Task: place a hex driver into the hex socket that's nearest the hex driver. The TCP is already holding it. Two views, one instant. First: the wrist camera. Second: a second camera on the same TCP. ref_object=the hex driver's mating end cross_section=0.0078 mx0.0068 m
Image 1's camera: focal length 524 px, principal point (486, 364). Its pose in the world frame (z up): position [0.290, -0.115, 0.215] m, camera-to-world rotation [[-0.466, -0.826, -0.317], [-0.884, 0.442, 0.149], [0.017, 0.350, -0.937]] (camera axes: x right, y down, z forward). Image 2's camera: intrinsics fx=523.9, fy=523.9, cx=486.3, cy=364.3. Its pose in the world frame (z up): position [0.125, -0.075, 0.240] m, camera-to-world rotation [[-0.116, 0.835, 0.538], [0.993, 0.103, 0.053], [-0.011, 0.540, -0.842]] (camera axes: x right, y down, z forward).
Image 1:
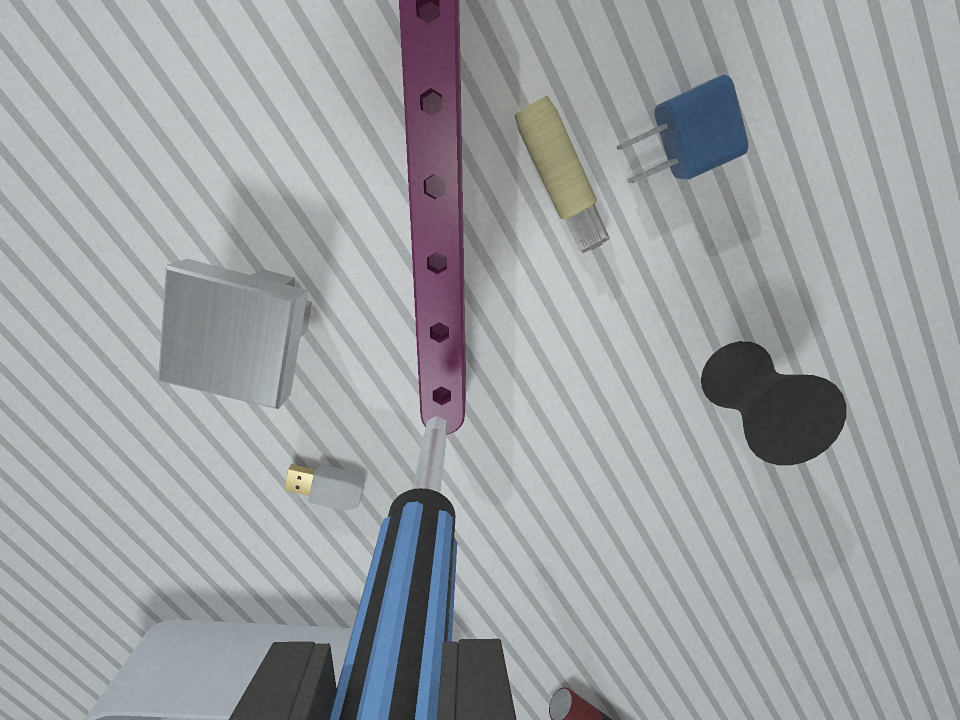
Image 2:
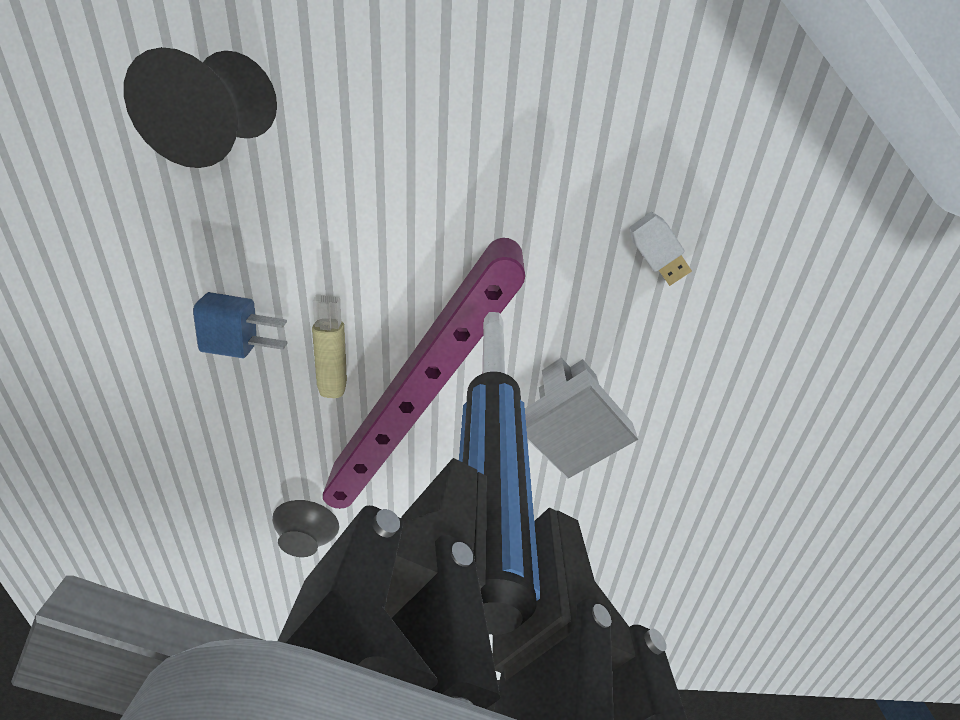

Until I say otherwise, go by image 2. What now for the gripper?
It's lined up and straight, so push it straight in.
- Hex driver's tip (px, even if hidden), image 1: (437, 425)
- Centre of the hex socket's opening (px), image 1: (441, 395)
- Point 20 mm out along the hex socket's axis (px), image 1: (438, 418)
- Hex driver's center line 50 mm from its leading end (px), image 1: (422, 513)
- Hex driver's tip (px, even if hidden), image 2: (493, 319)
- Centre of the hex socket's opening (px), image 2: (493, 292)
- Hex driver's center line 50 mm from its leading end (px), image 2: (493, 391)
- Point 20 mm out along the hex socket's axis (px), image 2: (493, 313)
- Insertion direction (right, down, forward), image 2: [0.01, -0.54, 0.84]
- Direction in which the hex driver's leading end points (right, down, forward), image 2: [0.01, -0.54, 0.84]
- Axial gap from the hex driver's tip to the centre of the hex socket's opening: 25.3 mm
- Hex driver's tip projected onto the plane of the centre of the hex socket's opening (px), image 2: (493, 292)
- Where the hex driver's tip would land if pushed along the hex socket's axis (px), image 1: (441, 395)
